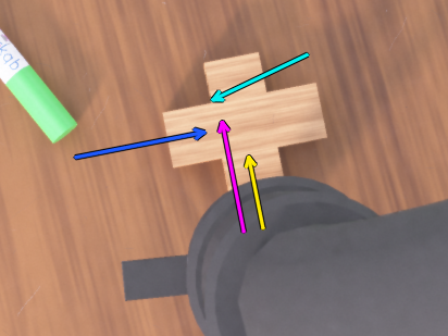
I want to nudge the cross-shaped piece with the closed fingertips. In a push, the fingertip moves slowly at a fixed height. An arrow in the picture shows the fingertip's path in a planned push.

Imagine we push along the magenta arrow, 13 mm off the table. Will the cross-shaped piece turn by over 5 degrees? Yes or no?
Yes
